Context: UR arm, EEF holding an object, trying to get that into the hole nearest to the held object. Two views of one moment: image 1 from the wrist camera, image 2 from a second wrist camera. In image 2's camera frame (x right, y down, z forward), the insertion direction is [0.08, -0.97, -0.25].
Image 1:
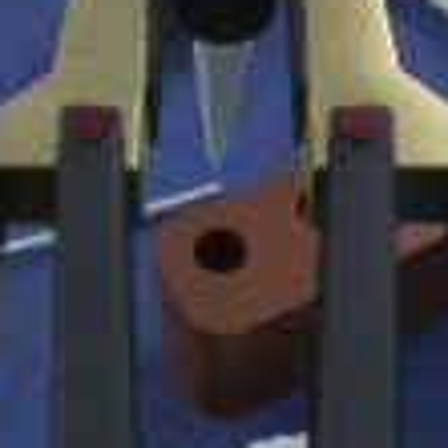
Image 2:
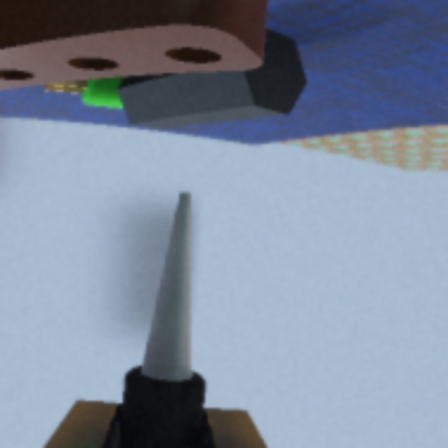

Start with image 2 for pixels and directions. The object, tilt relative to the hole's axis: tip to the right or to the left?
right

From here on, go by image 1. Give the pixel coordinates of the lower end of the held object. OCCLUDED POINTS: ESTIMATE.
(216, 160)

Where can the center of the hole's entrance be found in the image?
(220, 250)

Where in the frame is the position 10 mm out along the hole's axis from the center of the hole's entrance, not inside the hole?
(220, 220)

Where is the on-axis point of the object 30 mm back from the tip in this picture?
(221, 36)

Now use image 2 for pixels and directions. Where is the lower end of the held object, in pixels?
(185, 192)

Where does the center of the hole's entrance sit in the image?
(193, 55)

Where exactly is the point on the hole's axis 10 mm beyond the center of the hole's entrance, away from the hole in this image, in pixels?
(189, 105)

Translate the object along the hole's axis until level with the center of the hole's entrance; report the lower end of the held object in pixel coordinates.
(196, 56)

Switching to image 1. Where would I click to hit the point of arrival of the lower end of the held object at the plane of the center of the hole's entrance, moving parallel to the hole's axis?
(217, 247)
